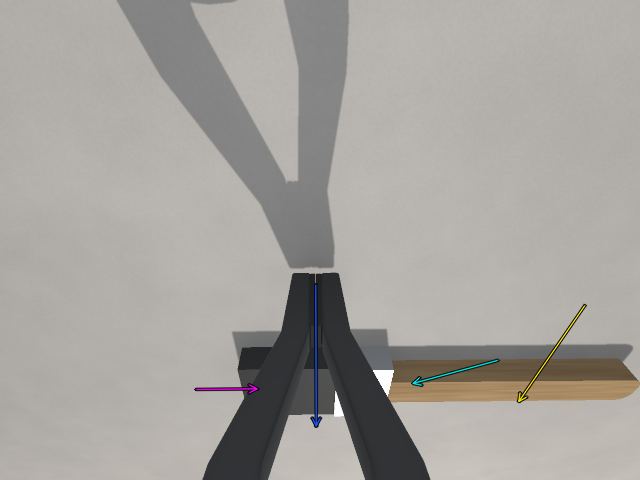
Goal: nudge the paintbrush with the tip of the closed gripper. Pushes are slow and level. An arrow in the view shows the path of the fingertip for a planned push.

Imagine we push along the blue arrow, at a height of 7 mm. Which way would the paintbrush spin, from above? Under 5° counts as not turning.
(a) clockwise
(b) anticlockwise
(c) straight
b
